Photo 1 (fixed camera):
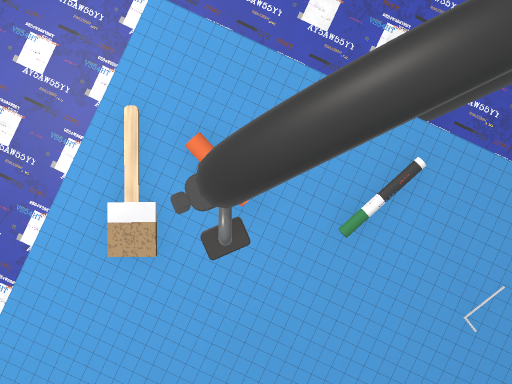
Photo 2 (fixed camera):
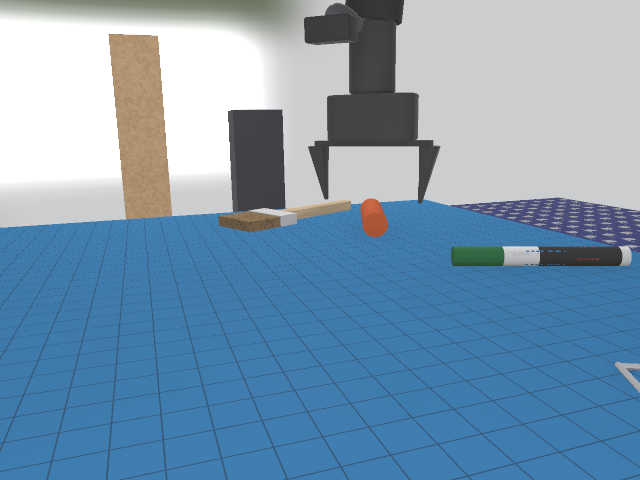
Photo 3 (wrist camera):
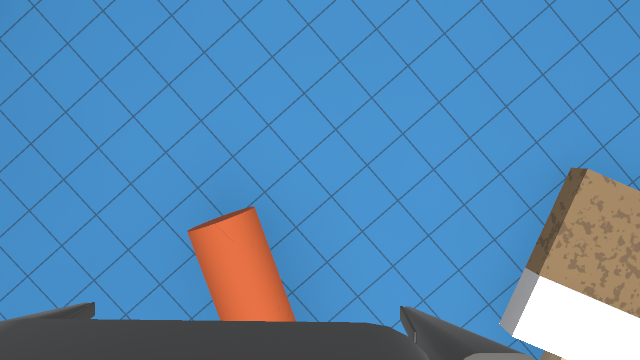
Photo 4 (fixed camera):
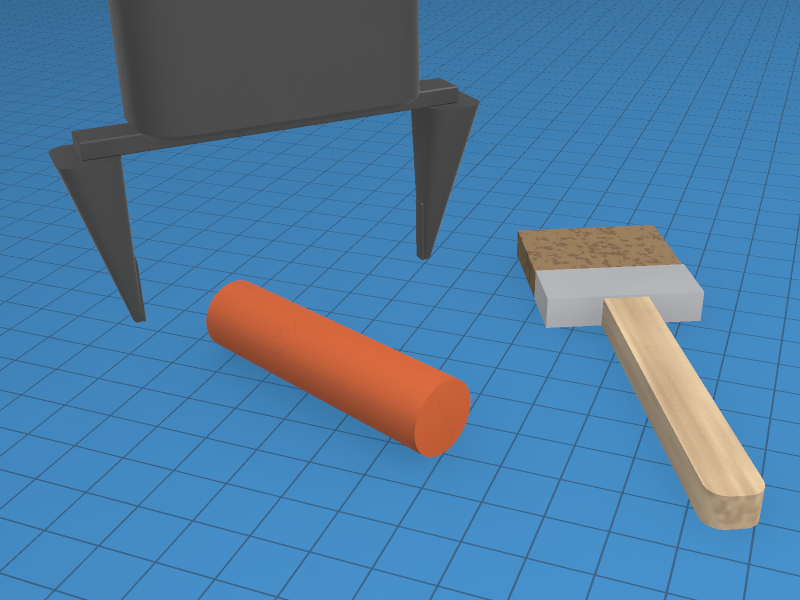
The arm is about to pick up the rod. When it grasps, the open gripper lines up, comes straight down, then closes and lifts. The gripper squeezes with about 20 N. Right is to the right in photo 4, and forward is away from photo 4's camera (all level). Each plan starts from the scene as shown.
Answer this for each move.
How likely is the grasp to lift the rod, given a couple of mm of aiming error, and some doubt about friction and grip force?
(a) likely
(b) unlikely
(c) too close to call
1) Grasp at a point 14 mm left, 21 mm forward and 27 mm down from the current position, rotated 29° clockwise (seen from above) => b
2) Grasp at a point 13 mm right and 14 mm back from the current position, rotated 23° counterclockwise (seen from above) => b
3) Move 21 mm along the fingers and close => a
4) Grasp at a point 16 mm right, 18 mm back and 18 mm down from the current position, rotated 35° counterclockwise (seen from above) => c
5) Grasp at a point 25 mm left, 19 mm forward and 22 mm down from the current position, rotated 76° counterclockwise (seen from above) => b
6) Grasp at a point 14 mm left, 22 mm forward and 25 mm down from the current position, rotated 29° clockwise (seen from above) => b
